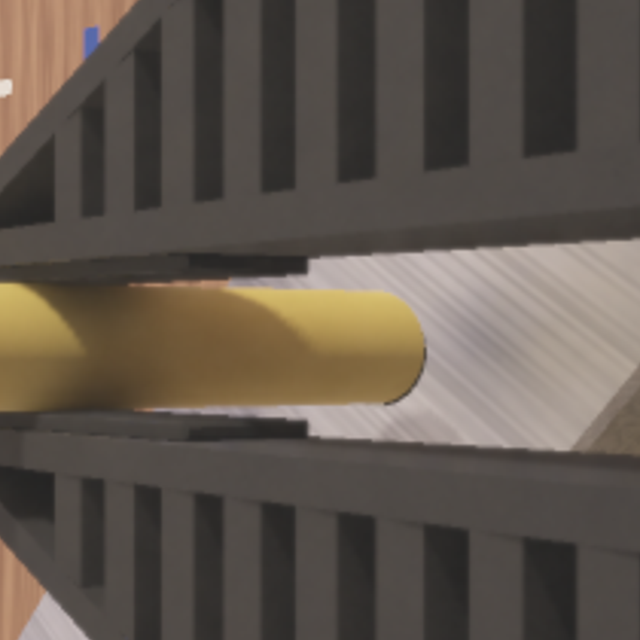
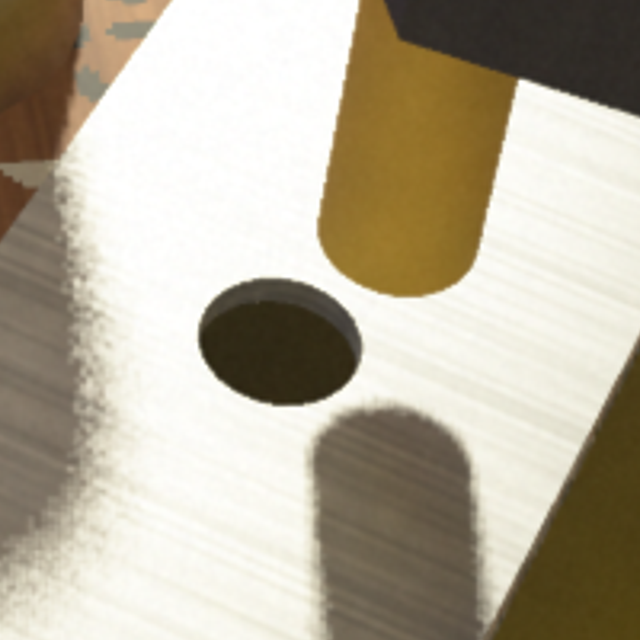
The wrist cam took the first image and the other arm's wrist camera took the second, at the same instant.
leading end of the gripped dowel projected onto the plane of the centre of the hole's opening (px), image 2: [378, 324]

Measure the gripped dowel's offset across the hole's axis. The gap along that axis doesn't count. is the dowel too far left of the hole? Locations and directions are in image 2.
no

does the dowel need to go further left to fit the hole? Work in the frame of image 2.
yes
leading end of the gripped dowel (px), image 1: [373, 347]
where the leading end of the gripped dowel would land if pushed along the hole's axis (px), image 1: [439, 347]
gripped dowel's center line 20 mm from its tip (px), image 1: [150, 347]
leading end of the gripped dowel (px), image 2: [397, 234]
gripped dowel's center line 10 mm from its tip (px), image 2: [428, 89]
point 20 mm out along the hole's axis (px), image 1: [170, 352]
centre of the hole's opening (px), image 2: [280, 340]

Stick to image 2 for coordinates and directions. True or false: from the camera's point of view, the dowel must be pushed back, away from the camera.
False

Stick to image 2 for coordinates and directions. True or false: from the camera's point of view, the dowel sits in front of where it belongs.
False
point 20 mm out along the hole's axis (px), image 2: [333, 52]
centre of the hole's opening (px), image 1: [377, 352]
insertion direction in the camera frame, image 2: [-0.12, 0.75, 0.66]
